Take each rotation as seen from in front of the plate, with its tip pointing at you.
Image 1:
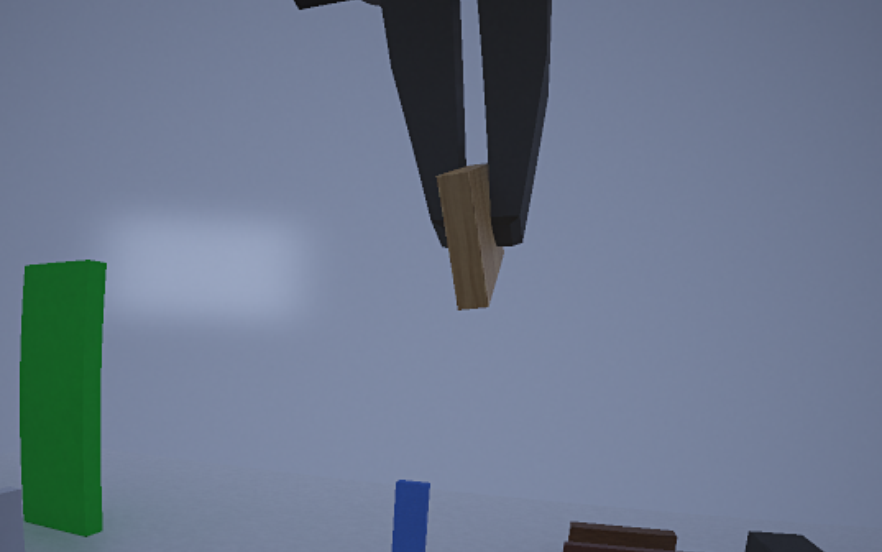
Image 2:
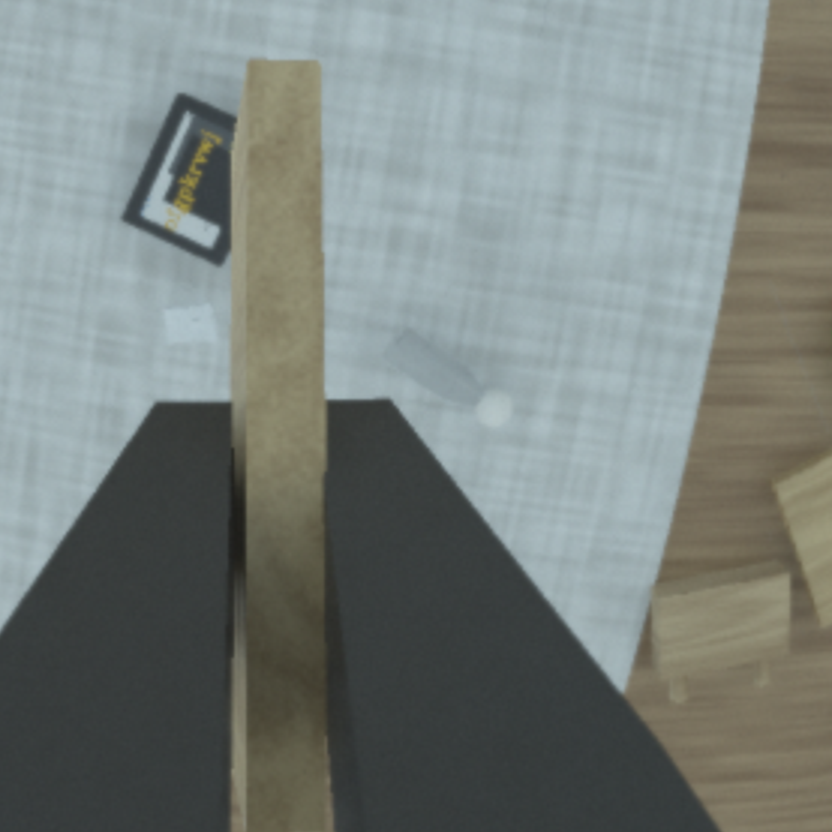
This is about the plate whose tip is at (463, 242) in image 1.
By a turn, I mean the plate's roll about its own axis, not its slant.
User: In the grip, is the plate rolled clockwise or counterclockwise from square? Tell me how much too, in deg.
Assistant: Counterclockwise, 3.9°
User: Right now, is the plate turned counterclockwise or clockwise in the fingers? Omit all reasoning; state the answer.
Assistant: Counterclockwise
